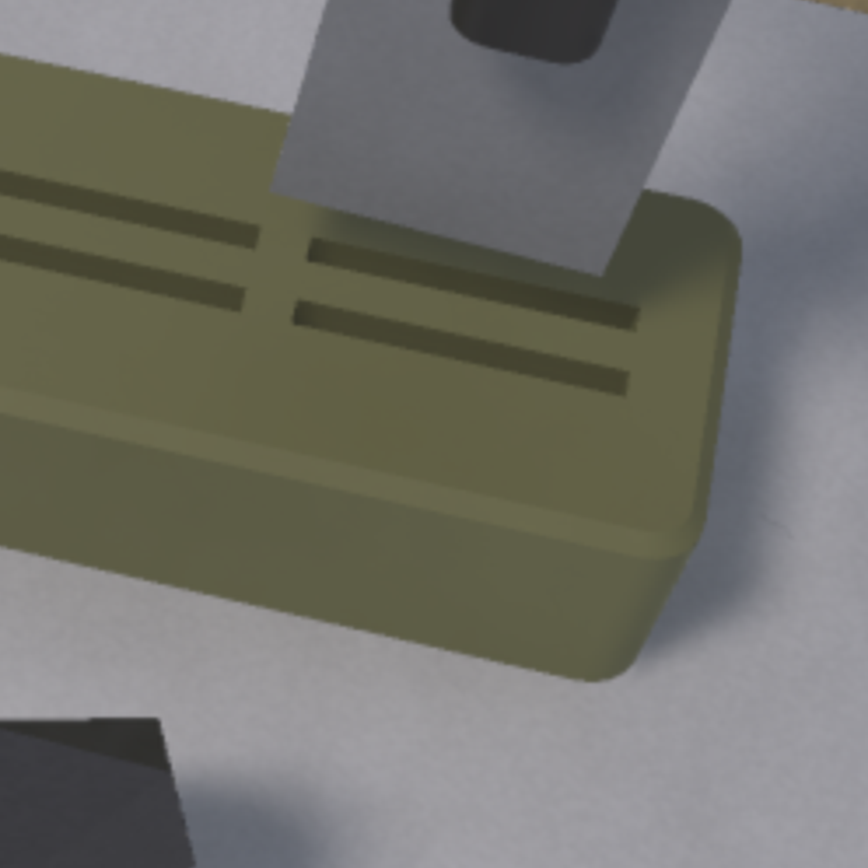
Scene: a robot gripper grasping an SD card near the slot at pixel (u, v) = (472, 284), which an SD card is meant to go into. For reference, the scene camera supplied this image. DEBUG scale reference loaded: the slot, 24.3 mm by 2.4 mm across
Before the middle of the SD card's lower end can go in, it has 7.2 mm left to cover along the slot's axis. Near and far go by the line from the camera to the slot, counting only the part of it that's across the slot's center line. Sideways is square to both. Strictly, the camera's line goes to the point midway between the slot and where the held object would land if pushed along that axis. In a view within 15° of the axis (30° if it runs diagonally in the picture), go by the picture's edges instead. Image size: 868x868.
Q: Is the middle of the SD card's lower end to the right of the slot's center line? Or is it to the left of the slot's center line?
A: Left

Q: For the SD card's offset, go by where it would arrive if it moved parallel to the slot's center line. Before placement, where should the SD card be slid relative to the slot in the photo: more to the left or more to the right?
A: It should be slid more to the right.

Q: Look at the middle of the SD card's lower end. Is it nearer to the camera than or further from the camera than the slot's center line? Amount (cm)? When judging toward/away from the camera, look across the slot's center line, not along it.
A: 0.22 cm nearer

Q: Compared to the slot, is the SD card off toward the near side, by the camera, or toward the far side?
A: Toward the near side, 2.2 mm.

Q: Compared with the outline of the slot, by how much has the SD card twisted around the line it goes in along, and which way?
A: Clockwise, 2°.

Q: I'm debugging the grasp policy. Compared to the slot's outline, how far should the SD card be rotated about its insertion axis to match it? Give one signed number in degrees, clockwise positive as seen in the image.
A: -2°

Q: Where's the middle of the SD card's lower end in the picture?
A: (436, 224)

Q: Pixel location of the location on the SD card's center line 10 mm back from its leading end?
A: (472, 129)

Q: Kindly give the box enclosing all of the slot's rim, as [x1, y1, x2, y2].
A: [305, 236, 640, 332]

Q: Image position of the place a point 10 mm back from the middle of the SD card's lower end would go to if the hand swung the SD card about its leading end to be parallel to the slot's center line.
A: (469, 126)

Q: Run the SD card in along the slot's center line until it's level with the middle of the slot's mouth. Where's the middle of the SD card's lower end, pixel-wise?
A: (413, 290)
